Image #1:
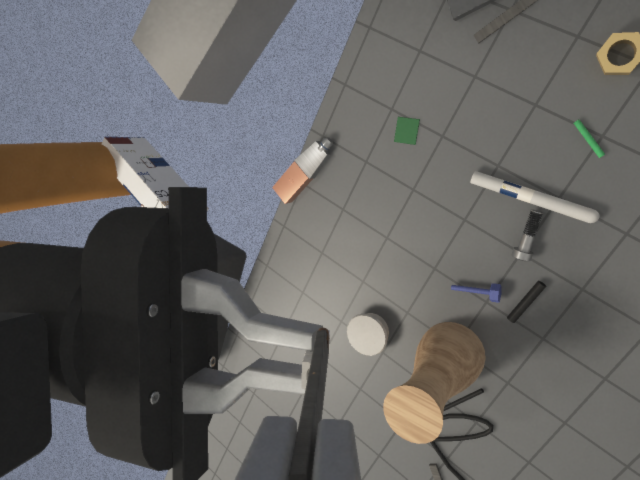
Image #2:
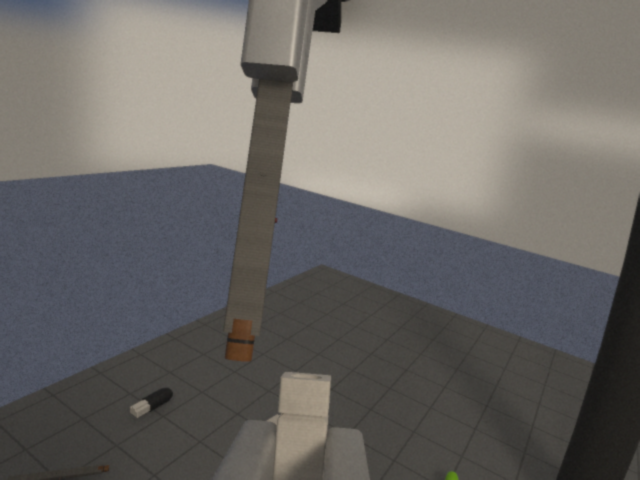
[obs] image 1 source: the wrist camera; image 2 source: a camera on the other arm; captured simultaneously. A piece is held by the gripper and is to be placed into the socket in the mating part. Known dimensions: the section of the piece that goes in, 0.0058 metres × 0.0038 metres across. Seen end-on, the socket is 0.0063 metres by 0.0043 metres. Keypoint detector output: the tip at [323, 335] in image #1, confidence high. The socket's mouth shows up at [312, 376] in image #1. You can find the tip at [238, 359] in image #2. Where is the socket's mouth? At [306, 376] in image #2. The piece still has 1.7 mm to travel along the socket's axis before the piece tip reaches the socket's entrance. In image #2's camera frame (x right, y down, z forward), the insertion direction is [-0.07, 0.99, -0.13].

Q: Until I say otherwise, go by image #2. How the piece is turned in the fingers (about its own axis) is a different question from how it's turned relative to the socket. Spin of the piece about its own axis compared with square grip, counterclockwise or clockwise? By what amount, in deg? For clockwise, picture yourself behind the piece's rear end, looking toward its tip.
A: 8 degrees counterclockwise
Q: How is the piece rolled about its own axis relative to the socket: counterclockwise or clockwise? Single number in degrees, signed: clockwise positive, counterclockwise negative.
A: -8
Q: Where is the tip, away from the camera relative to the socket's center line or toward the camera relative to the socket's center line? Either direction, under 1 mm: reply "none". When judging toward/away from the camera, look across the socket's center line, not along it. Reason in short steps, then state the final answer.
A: Image #2: tip at [238, 359], socket at [306, 376]
Image #1: tip at [323, 335], socket at [312, 376]
Let g be the gap along the axis, d the offset away from image #2's camera, and s the offset to the right in image #2
s ≈ -14.4 mm
In image #2 it looks 2.4 mm out along the axis: 0.99 g + 0.16 d + 0.01 s = 2.4
In image #1 it looks 0.7 mm across the axis (right is positive): 0.95 d + 0.32 s = 0.7
Solving: g = 1.7 mm, d = 5.6 mm
Answer: Away
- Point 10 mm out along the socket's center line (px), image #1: [310, 388]
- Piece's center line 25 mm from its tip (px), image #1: [318, 367]
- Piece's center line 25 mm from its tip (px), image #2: [254, 243]
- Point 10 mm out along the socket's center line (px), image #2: [310, 326]
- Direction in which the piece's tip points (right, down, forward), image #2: [-0.12, 0.98, -0.14]
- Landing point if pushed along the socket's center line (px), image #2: [237, 367]
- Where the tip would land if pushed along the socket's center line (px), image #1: [324, 333]
